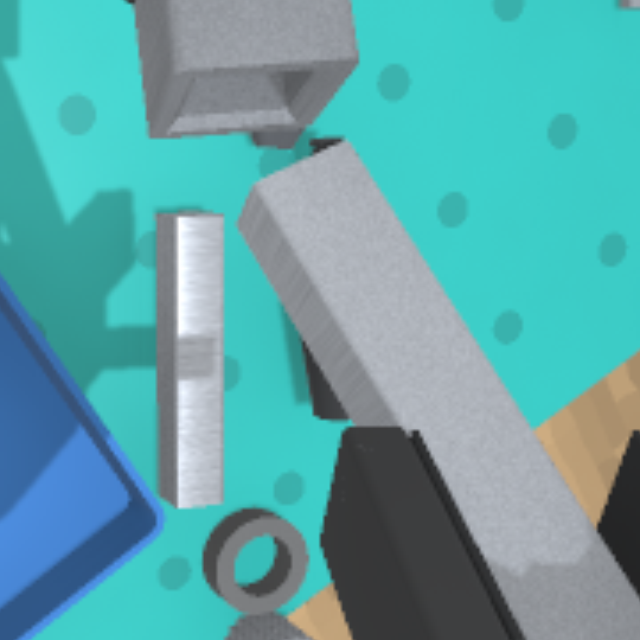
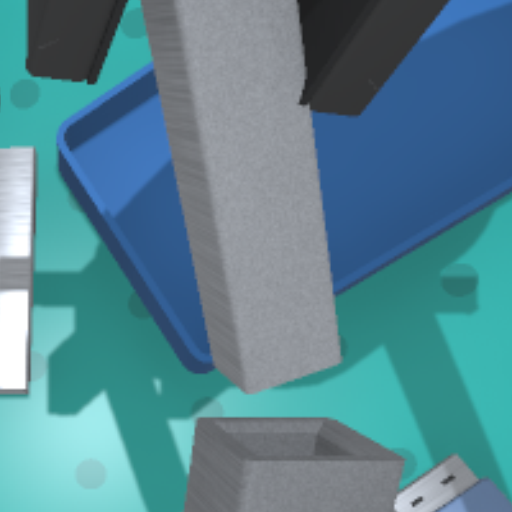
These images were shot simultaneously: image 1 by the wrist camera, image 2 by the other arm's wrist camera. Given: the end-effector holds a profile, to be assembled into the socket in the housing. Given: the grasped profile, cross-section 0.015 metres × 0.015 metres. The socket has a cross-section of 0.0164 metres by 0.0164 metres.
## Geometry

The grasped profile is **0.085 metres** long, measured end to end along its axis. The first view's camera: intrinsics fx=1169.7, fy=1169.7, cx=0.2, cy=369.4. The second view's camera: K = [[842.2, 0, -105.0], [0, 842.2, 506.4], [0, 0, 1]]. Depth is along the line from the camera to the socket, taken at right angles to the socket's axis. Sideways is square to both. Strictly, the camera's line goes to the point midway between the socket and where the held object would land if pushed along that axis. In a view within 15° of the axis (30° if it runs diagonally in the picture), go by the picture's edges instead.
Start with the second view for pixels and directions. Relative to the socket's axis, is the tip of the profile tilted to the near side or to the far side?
Far side

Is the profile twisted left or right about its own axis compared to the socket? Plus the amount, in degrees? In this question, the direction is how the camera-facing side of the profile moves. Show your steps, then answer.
Across its tip, its midline runs from (229, 379) to (320, 346)
Matched to the socket, that would run from (228, 379) to (321, 347)
So it's rolled about 1° right
Final answer: 1° right

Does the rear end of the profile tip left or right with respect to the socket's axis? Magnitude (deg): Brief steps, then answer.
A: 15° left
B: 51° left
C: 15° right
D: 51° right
Tip at (274, 363)
50 mm back along its center line: (220, 32)
If it were straight, that would be at (333, 10)
The difference has a component of 104.6 px left
At about 7.88 px/mm, that's 104.6 / 7.88 = 13.3 mm
Its rear end leans asin(13.3 / 50) = 15° that way, so its tip points right
Final answer: A
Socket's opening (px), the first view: (247, 101)
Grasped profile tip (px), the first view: (290, 184)
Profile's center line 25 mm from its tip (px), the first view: (383, 335)
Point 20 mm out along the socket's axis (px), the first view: (265, 237)
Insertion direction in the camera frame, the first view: [-0.09, -0.98, 0.16]
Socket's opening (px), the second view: (292, 437)
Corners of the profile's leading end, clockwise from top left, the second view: (211, 364), (299, 333), (344, 361), (247, 395)
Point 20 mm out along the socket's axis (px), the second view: (314, 316)
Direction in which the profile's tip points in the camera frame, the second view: [0.35, 0.82, 0.46]
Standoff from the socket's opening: 12.3 mm
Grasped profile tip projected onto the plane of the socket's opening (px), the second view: (262, 436)
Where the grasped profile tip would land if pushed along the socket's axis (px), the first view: (279, 101)
